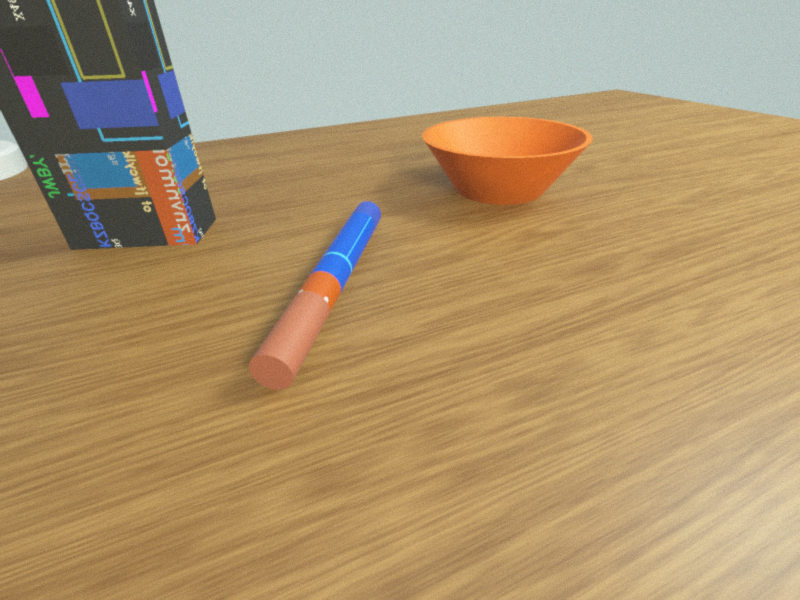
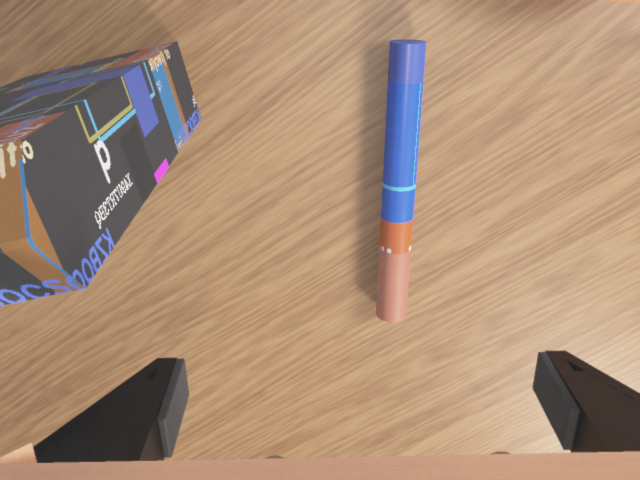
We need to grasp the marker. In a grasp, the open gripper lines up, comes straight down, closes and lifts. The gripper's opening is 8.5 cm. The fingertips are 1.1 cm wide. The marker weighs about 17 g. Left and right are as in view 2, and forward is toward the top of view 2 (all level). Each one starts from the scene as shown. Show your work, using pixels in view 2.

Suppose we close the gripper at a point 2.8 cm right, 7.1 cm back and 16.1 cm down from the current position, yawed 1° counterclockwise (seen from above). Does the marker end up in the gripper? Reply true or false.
Open fingertips: (308, 296) and (467, 291)
Their height above the table: 0.5 cm
Way in: clear.
The fingers overlap it by 1.1 cm from their tips.
Width at the pads: 1.6 cm
Once gripped, the pads press on it head-on.
Weight: about 17 g
Center of mass: (398, 192), 5.9 cm horizontally from the middle of where it's gripped
The pads can hold that.
Answer: true

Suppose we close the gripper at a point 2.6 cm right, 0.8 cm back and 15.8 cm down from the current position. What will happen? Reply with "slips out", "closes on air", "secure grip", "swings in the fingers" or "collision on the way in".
Open fingertips: (303, 184) and (478, 181)
Their height above the table: 0.8 cm
Way in: clear.
The fingers overlap it by 0.8 cm from their tips.
Width at the pads: 1.5 cm
Once gripped, the pads press on it about 5° from head-on.
Weight: about 17 g
Center of mass: (398, 192), 0.4 cm horizontally from the middle of where it's gripped
The pads can hold that.
Answer: secure grip
